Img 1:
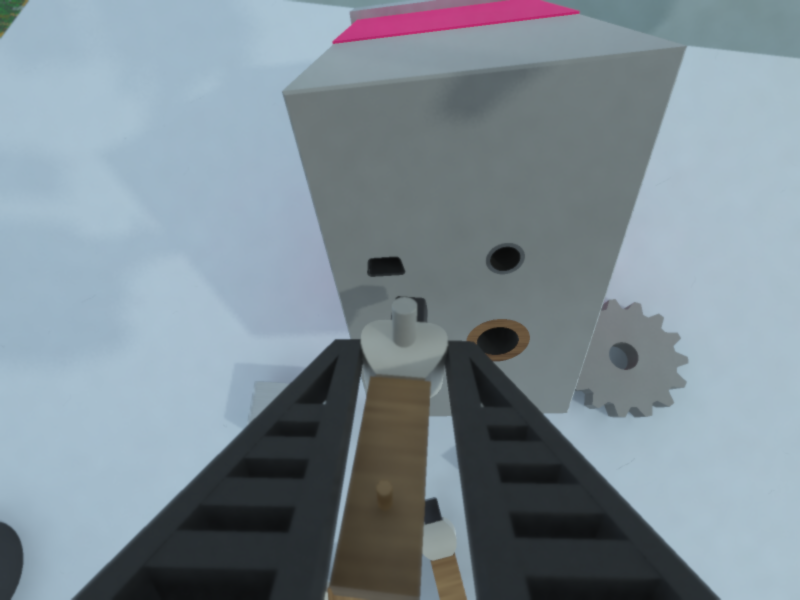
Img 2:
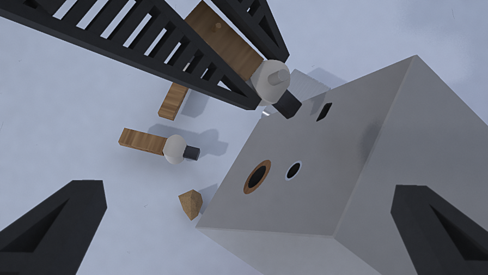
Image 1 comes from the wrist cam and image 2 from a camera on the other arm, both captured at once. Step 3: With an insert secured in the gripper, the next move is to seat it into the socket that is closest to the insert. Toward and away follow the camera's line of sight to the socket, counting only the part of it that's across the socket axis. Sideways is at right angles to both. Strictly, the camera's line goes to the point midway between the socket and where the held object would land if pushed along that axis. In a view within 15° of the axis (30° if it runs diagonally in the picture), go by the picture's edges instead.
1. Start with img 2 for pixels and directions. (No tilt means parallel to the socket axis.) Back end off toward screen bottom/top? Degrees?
Toward screen top, 3°
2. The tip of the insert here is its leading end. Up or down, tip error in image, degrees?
Down 3°
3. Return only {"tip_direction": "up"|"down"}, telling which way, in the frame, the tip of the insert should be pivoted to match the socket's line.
{"tip_direction": "up"}
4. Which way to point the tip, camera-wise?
Away from the camera.
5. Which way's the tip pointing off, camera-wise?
Toward the camera.
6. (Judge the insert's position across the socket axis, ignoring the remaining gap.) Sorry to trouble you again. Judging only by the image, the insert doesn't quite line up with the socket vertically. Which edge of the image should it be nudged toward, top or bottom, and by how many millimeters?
Top, 7.3 mm
